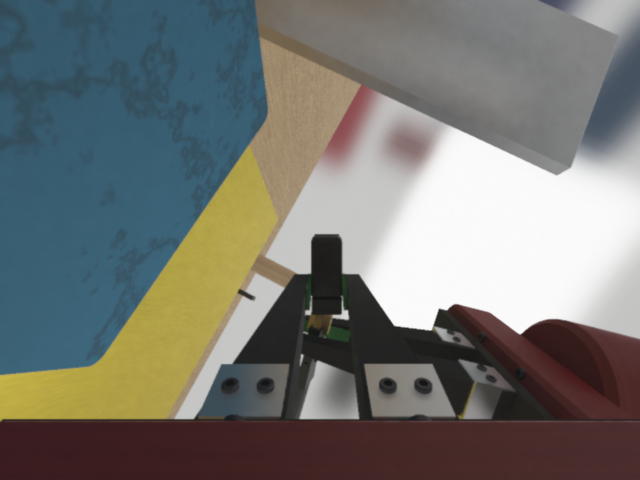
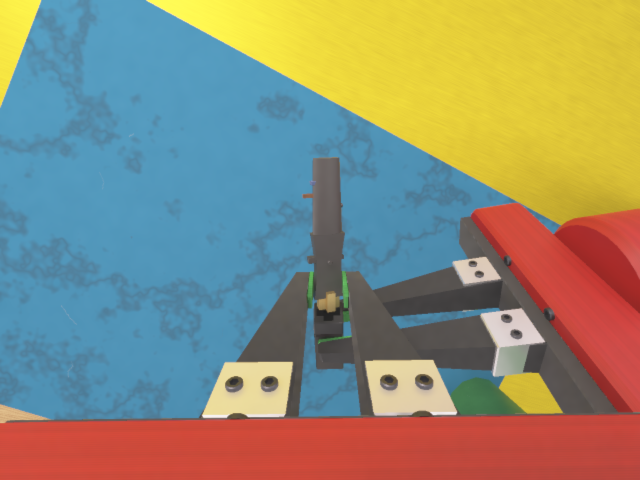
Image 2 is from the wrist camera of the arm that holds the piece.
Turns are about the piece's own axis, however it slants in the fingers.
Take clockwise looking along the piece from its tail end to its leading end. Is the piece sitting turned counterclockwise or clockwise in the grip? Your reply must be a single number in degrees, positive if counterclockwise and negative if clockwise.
16.9
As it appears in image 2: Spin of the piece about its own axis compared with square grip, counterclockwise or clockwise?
Counterclockwise
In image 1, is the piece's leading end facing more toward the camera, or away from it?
Toward
